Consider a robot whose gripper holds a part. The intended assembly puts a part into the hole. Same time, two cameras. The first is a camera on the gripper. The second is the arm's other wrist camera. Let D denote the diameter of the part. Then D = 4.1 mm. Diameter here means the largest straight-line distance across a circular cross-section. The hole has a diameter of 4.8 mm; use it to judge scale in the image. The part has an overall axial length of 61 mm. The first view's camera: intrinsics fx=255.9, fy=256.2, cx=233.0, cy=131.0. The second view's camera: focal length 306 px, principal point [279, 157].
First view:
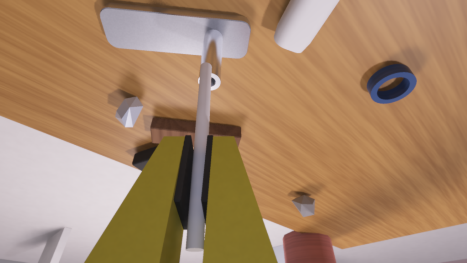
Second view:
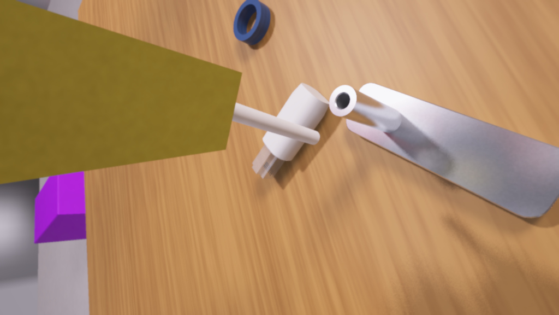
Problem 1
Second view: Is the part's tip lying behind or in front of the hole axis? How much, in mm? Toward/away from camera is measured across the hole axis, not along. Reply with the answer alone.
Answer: behind, 0.4 mm
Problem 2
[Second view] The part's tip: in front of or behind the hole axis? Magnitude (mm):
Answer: behind, 0.4 mm
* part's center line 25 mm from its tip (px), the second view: [250, 117]
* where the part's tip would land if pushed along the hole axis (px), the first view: [207, 55]
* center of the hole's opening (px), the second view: [342, 100]
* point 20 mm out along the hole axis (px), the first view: [206, 117]
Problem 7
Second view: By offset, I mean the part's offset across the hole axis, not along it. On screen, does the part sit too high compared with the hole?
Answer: No
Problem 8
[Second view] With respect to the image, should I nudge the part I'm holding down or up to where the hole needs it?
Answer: up
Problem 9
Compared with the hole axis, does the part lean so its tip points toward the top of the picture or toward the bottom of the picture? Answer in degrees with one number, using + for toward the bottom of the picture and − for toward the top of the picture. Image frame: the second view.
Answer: 3.3
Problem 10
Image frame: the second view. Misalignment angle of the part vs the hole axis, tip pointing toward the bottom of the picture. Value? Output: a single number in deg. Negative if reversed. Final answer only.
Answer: 3.3
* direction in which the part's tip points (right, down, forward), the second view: [0.68, 0.15, 0.72]
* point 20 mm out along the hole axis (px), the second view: [300, 83]
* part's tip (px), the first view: [206, 66]
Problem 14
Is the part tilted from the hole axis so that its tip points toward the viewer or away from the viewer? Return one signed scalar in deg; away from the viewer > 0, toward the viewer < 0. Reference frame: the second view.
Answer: -1.1
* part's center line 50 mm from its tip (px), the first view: [197, 200]
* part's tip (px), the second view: [314, 137]
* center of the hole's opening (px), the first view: [209, 81]
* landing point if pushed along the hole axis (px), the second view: [327, 140]
